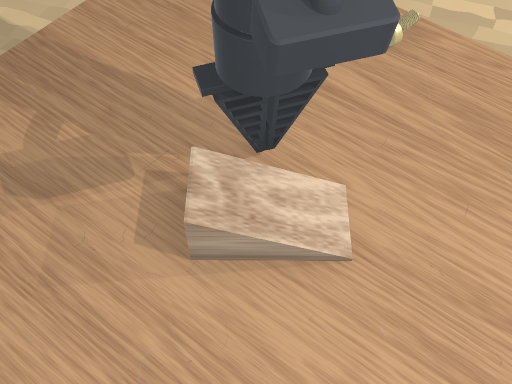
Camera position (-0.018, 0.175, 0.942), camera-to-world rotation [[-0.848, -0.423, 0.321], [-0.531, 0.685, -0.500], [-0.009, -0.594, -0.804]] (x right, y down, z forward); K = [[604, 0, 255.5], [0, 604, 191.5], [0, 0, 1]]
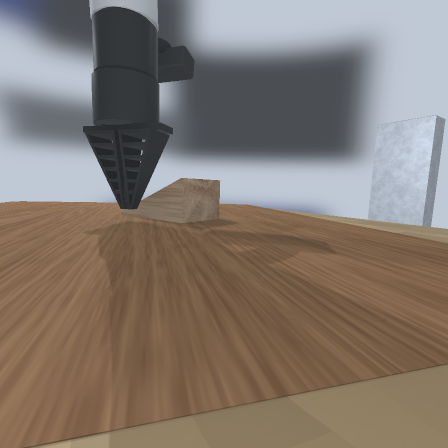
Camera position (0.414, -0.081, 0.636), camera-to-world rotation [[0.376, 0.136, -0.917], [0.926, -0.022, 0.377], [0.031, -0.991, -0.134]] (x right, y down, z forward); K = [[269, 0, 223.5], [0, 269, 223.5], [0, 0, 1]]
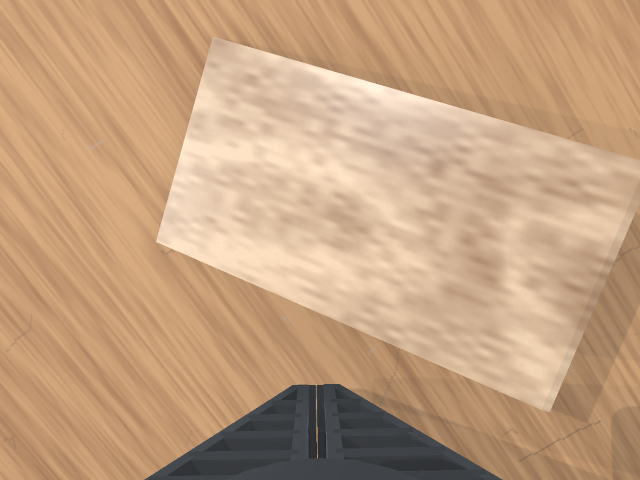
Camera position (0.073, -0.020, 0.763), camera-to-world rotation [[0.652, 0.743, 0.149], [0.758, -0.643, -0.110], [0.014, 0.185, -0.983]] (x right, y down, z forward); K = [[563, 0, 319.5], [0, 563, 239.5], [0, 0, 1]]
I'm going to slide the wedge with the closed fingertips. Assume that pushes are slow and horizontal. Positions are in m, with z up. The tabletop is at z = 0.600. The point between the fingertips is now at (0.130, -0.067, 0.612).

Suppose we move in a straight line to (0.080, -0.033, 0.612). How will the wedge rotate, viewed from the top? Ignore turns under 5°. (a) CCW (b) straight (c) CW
c
